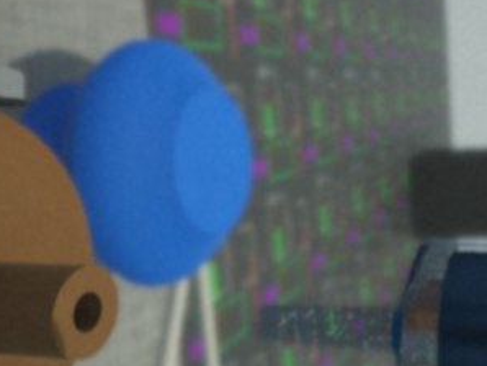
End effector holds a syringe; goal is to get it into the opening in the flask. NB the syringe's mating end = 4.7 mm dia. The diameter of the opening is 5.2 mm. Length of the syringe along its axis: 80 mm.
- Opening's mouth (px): (87, 312)
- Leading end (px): (262, 322)
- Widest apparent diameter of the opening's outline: 42 px
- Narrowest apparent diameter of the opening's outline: 28 px
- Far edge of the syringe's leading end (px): (269, 322)
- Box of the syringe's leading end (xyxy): [254, 305, 269, 339]
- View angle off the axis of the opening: 51°
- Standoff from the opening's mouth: 25.8 mm
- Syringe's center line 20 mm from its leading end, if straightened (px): (435, 332)
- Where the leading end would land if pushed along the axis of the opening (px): (66, 311)
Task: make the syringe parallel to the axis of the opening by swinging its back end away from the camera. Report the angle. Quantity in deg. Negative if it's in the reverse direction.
0
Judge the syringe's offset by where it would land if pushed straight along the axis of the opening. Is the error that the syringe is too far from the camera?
No
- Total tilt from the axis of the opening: 0°
